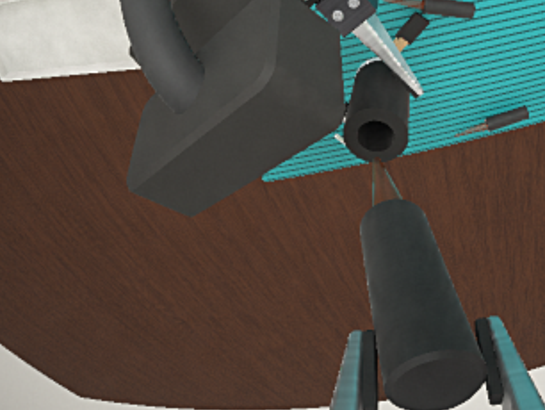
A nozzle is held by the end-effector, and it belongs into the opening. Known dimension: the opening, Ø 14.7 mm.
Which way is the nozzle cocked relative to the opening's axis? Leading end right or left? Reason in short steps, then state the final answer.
Leading end at (376, 159)
50 mm back along its center line: (398, 245)
If it were straight, that would be at (364, 278)
The difference has a component of 29.5 px right
At about 4.18 px/mm, that's 29.5 / 4.18 = 7.1 mm
Its tail end leans asin(7.1 / 50) = 8° that way, so its leading end points left
Answer: left
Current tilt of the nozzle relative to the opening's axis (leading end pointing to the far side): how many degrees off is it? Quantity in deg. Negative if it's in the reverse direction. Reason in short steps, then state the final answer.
Leading end at (376, 159)
50 mm back along its center line: (398, 245)
If it were straight, that would be at (364, 278)
The difference has a component of 30.7 px to the near side
At about 2.61 px/mm, that's 30.7 / 2.61 = 11.8 mm
Its tail end leans asin(11.8 / 50) = 14° that way, so its leading end points to the far side
Answer: 14
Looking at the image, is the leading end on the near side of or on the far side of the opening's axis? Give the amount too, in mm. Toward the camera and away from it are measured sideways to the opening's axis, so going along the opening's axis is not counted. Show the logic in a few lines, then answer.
Leading end at (376, 159), opening at (375, 136)
Gap along the axis ≈ 28.1 mm
Pushed straight in, it lands at (381, 115)
Its miss has a component of 21.8 px to the near side
Scale that way ≈ 2.16 px/mm
Offset = 21.8 / 2.16 = 10.1 mm
Answer: near side, 10.1 mm
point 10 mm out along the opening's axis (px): (373, 151)
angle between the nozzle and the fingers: 12 deg
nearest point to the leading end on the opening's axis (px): (370, 182)
